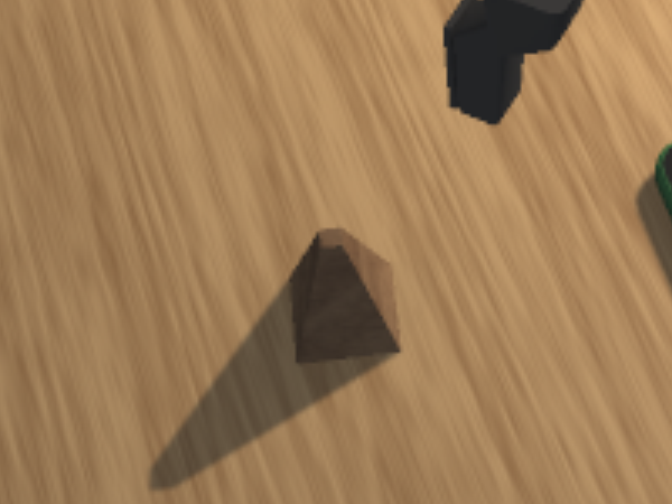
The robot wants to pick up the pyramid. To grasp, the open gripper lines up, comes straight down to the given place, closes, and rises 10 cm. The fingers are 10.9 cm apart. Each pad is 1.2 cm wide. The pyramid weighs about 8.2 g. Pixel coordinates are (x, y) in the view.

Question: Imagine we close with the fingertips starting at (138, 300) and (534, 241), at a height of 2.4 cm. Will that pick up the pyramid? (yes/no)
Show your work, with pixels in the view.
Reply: Way in: clear.
The fingers overlap it by 1.5 cm from their tips.
Width at the pads: 1.4 cm
Once gripped, the pads press on it about 15° from head-on.
Weight: about 8.2 g
Center of mass: (340, 291), 0.1 cm horizontally from the middle of where it's gripped
The pads can hold that.
Answer: yes
